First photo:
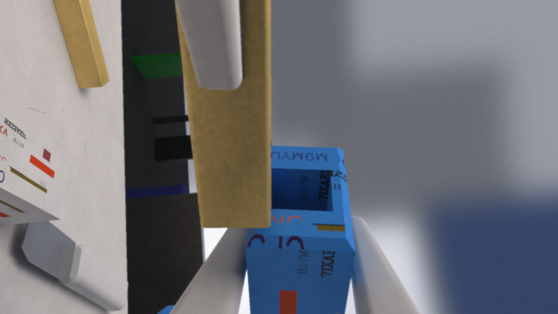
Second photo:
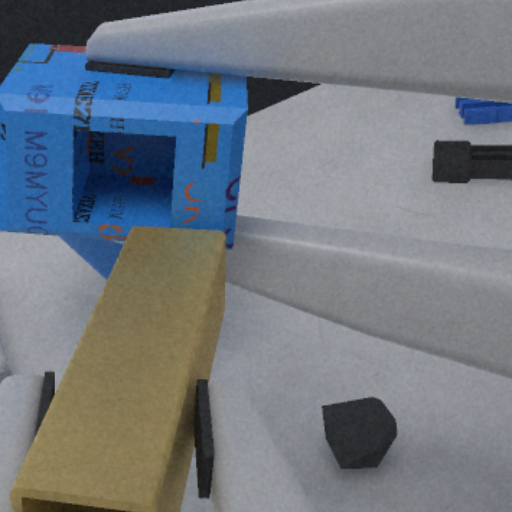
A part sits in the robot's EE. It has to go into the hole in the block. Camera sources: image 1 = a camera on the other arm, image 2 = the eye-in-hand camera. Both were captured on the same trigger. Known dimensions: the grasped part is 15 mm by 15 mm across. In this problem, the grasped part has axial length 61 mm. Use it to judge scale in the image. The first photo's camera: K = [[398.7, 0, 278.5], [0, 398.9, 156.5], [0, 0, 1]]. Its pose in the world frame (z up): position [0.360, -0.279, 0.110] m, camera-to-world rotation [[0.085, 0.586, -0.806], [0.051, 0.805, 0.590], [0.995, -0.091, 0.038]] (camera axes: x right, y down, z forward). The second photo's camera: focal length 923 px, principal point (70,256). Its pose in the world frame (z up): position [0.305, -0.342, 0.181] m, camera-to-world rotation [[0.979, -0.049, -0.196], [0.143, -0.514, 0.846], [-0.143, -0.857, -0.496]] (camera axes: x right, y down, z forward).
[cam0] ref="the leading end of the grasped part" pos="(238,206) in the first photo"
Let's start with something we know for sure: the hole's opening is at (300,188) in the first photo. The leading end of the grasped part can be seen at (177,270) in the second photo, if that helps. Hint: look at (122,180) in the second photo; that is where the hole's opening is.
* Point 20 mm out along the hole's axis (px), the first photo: (303,118)
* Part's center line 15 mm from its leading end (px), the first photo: (235,149)
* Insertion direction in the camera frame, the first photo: [0.00, 0.81, 0.59]
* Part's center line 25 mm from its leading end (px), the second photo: (149,357)
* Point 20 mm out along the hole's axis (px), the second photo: (107,239)
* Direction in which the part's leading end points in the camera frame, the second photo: [0.25, -0.46, 0.85]
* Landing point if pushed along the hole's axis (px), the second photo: (178,264)
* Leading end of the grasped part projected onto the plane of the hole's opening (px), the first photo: (238,212)
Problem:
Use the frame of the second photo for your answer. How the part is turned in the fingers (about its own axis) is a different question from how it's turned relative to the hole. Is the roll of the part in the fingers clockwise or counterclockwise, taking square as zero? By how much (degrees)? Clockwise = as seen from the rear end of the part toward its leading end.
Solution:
4° counterclockwise
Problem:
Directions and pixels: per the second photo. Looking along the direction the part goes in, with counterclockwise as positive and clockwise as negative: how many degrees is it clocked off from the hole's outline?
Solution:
4°
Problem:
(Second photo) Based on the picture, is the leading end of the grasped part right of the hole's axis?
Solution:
Yes
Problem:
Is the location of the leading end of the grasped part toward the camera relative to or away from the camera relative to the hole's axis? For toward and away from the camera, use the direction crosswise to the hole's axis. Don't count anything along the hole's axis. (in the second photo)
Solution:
Away
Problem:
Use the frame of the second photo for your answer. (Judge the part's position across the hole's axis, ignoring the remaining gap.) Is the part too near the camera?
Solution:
No
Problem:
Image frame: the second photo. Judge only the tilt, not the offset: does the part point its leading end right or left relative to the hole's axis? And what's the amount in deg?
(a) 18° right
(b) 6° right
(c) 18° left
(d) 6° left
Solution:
b
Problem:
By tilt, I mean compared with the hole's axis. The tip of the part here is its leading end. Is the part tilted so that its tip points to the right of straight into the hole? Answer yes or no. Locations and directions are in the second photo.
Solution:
yes
